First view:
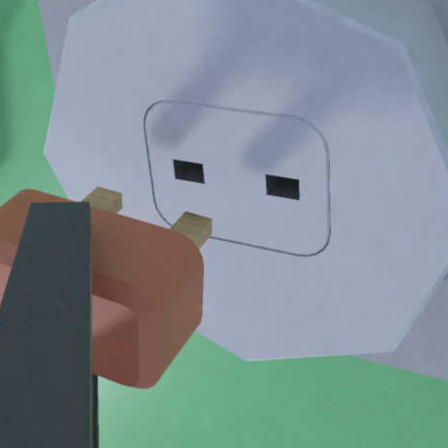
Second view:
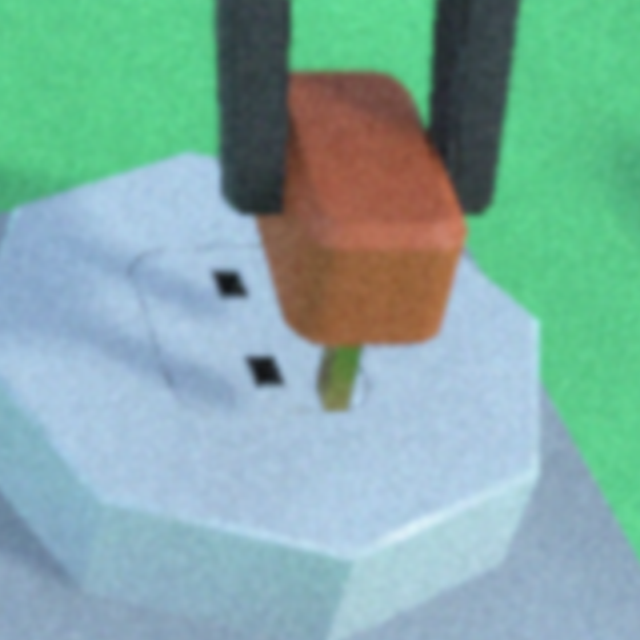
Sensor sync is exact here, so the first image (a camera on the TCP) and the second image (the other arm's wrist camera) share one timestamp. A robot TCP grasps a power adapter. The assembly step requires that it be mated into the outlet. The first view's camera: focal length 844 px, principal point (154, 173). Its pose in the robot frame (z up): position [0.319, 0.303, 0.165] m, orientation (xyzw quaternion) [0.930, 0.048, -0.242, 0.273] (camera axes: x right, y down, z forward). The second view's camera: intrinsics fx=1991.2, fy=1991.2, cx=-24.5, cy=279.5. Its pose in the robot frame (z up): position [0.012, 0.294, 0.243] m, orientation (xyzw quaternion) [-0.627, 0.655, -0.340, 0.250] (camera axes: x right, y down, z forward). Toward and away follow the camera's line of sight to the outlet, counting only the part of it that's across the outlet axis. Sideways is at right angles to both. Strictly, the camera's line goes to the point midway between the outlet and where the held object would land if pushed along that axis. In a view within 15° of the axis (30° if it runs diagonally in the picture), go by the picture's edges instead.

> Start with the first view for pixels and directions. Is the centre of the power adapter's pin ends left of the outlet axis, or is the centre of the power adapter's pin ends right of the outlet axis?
left
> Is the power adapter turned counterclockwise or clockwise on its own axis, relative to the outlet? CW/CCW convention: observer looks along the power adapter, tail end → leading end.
clockwise
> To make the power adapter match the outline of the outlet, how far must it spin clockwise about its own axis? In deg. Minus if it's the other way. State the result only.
-6
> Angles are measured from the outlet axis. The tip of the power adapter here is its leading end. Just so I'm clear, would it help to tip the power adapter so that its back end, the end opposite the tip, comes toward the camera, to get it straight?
No
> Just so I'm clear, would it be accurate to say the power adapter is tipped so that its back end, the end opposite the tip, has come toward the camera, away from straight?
Yes
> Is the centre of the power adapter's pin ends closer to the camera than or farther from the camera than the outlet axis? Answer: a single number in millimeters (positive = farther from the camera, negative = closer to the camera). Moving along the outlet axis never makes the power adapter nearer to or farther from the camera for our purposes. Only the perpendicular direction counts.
15
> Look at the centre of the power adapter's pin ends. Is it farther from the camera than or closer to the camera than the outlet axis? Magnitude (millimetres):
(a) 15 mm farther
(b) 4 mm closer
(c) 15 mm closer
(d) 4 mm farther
a
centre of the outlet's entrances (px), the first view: (234, 179)
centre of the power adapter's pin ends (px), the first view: (154, 208)
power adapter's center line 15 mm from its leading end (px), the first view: (120, 243)
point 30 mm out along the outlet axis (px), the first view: (169, 256)
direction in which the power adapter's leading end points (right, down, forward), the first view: [0.47, -0.45, 0.76]
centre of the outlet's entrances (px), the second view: (246, 326)
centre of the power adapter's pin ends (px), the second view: (317, 353)
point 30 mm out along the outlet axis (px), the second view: (282, 186)
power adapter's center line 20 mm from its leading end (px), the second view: (338, 257)
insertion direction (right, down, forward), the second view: [-0.10, 0.76, 0.64]
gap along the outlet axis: 8 mm
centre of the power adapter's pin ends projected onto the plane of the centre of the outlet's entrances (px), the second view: (306, 390)
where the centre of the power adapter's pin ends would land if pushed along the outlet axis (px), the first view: (171, 189)
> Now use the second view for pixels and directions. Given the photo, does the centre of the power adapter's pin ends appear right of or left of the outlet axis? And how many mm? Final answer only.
12 mm right
